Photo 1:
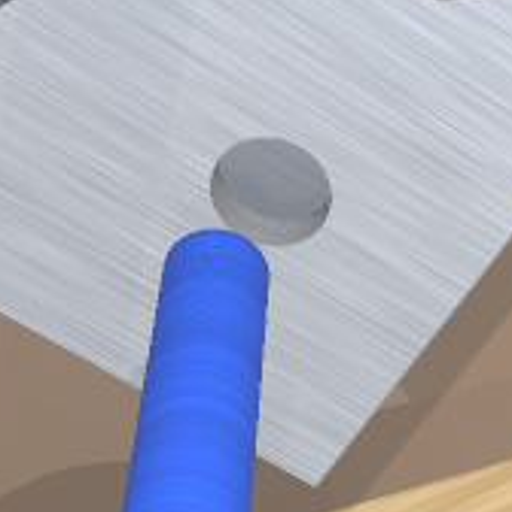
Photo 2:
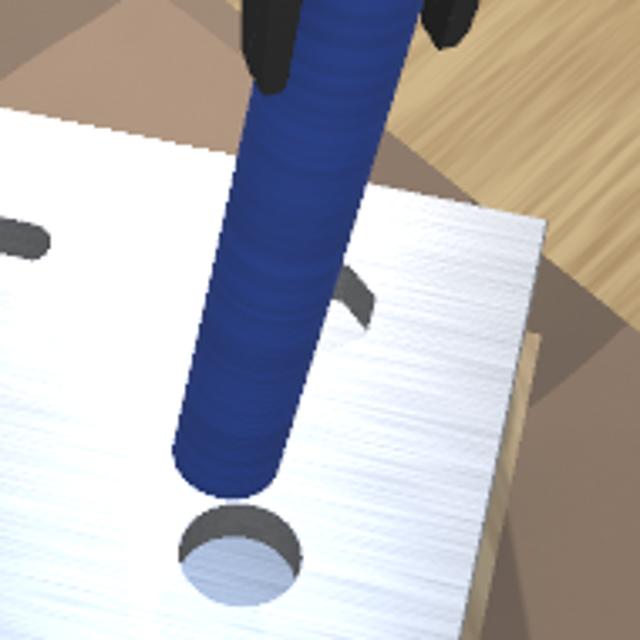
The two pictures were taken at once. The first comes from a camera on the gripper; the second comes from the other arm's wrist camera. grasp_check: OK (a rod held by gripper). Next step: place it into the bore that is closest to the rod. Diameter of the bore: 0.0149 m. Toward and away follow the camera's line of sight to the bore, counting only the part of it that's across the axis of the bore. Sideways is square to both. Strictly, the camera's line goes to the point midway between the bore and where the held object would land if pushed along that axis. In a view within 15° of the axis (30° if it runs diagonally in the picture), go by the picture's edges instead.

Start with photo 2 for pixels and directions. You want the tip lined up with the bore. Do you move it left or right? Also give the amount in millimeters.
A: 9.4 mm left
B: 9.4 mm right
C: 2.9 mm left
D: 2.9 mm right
D
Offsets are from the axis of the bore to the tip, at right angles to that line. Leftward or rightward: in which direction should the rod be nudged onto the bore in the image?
Rightward
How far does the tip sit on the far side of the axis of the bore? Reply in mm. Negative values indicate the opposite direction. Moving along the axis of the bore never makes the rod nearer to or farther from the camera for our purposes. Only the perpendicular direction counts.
-1.5
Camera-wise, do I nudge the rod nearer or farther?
farther
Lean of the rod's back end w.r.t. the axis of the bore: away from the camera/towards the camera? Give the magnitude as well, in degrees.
away, 1.3°
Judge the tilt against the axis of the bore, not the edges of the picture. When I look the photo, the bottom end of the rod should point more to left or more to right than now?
right
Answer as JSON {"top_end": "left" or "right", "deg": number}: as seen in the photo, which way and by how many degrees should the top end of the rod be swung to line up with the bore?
{"top_end": "left", "deg": 5.4}
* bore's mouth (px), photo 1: (270, 192)
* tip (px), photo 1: (216, 274)
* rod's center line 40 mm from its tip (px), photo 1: (191, 479)
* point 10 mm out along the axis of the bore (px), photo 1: (259, 230)
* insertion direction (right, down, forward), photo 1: [0.00, -0.57, 0.82]
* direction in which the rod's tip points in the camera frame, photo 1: [-0.10, -0.59, 0.80]
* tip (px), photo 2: (226, 455)
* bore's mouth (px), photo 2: (240, 554)
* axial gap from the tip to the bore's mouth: 21.0 mm
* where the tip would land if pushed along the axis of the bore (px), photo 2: (214, 561)
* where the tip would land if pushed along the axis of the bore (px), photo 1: (243, 192)
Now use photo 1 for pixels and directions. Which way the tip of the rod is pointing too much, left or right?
It points too much to the left.
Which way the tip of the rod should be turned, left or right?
It should be turned to the right.
